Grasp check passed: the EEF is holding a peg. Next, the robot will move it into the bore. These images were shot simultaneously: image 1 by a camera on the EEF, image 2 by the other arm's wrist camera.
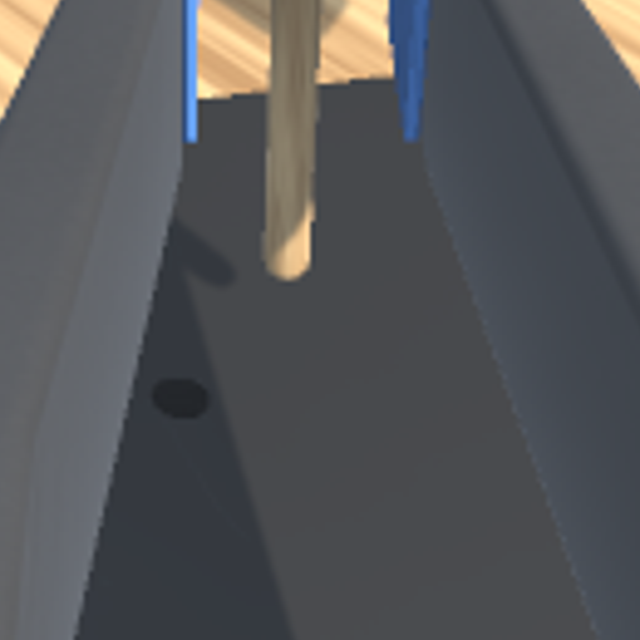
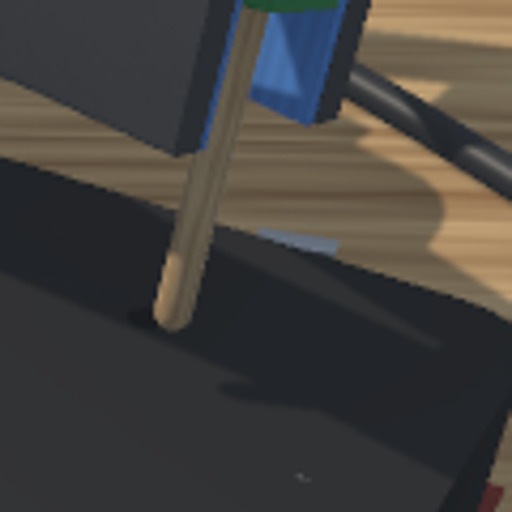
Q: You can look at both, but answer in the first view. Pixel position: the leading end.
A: [286, 273]
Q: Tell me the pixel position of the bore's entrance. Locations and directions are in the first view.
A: [181, 397]
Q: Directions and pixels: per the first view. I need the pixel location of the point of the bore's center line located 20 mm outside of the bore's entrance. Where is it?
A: [208, 228]
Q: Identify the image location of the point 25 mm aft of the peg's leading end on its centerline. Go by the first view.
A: [294, 49]
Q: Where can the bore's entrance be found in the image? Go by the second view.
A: [148, 317]
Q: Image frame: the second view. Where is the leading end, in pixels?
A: [169, 328]
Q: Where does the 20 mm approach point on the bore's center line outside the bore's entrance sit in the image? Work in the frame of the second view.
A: [174, 164]
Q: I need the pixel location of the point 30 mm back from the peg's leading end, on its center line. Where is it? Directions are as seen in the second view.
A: [235, 66]
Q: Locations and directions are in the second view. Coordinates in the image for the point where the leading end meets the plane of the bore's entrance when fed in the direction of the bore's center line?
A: [160, 379]
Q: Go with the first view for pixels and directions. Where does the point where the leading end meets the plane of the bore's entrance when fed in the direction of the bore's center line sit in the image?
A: [275, 326]
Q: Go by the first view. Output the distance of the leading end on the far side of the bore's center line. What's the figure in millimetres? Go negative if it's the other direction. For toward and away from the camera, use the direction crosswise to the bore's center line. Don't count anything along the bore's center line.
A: 11.1
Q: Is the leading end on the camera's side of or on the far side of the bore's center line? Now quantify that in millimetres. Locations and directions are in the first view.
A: far side, 11.1 mm
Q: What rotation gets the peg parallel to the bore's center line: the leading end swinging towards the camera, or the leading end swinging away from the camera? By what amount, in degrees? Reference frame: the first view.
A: towards, 1.0 deg
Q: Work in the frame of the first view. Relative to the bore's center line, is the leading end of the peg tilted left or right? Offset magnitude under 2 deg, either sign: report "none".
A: right
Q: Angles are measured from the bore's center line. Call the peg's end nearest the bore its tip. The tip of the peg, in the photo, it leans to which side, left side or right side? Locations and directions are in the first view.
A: right
